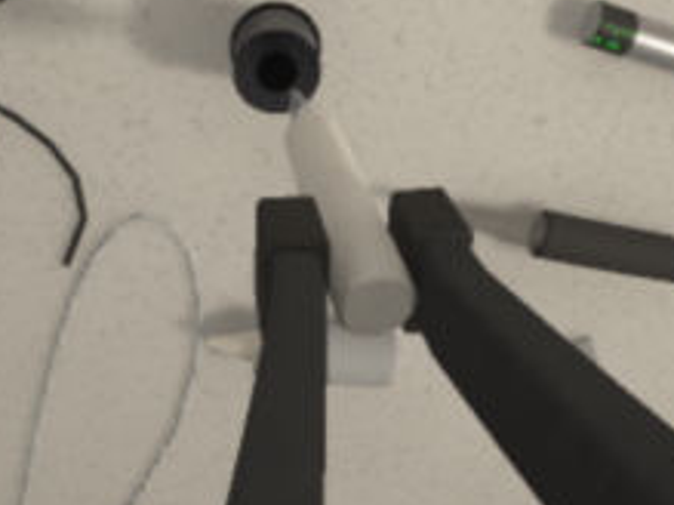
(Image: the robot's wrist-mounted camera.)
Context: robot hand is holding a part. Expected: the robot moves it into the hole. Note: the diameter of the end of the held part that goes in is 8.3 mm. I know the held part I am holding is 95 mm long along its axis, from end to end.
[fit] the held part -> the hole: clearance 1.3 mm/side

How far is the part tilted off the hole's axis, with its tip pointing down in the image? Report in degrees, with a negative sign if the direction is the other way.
-4.4
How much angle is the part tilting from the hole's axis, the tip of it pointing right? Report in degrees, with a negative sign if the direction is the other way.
-5.5
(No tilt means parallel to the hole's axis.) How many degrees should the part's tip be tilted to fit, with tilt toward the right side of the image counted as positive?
5.5°
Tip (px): (294, 91)
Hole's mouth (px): (276, 72)
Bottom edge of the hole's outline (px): (276, 92)
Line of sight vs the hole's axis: 14.1°
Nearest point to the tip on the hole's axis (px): (277, 82)
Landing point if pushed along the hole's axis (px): (292, 81)
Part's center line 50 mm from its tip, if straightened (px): (302, 160)
